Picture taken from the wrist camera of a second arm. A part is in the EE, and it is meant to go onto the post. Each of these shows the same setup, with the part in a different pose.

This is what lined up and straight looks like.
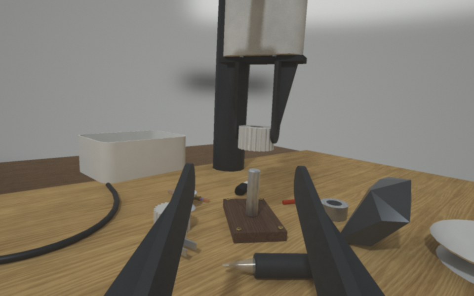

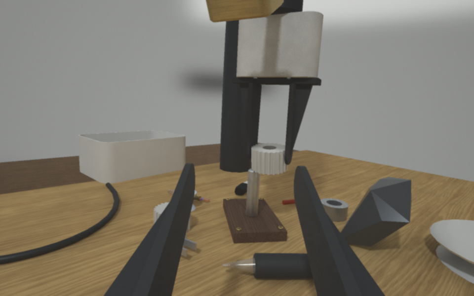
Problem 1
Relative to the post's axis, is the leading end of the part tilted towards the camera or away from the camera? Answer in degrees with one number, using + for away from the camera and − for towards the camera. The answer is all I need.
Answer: 7

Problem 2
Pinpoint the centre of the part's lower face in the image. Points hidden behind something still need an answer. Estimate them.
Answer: [269, 168]

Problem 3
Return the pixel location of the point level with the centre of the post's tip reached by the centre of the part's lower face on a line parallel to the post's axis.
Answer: [268, 171]

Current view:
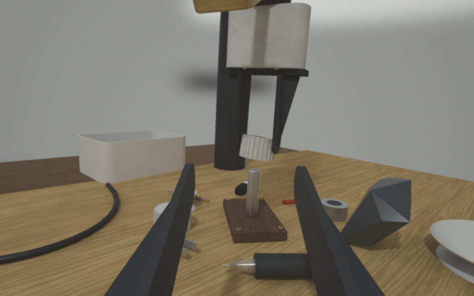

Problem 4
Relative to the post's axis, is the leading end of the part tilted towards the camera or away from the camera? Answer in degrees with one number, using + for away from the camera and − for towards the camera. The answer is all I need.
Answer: -3

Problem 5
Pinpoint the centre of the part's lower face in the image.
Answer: [256, 157]

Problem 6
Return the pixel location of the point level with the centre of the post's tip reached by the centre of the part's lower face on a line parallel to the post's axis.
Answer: [255, 168]

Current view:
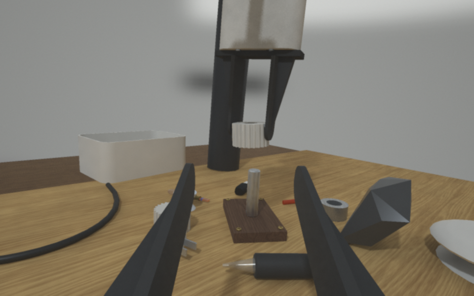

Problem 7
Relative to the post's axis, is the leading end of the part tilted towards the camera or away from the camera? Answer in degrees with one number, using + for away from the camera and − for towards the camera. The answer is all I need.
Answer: 1

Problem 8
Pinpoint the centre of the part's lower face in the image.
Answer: [250, 145]

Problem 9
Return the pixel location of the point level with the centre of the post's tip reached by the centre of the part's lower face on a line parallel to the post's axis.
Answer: [249, 171]

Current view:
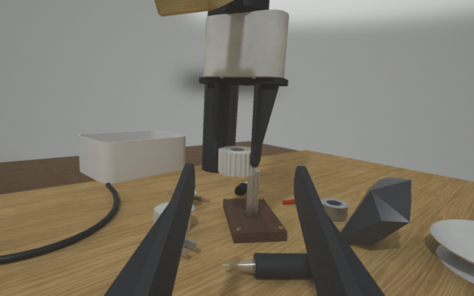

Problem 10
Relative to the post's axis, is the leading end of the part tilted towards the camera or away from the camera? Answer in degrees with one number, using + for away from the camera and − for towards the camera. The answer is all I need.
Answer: 3

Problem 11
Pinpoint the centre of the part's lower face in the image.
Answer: [236, 171]

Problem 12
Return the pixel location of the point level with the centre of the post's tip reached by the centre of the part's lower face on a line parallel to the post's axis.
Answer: [236, 172]
